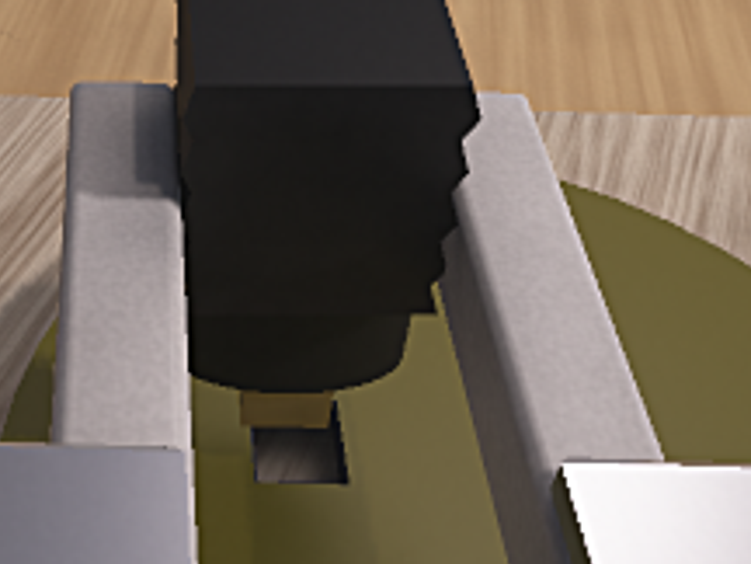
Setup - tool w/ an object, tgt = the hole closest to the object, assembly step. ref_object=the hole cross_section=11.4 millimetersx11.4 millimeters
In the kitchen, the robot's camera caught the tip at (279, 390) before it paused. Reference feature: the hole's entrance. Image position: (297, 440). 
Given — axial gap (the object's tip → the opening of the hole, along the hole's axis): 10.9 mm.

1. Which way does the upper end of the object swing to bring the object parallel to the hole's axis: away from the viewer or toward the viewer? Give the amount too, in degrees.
2° away
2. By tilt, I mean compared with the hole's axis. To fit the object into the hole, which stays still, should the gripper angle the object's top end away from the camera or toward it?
Angle the top end 2 degrees away from the camera.
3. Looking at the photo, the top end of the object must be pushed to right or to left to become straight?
right
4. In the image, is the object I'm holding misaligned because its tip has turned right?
Yes
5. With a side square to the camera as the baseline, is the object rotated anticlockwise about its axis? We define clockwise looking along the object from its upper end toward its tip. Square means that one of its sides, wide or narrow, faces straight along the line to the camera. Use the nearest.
Yes
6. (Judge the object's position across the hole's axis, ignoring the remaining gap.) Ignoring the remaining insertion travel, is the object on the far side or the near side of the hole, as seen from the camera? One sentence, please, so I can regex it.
It is on the near side.
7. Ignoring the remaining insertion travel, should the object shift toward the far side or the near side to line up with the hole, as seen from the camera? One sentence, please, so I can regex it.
It should shift toward the far side.
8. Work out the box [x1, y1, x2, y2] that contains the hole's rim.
[250, 401, 346, 481]
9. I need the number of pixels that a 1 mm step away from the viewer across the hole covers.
6.6
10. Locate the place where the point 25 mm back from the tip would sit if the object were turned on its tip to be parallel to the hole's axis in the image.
(302, 257)
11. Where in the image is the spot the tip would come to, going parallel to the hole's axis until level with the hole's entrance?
(271, 441)
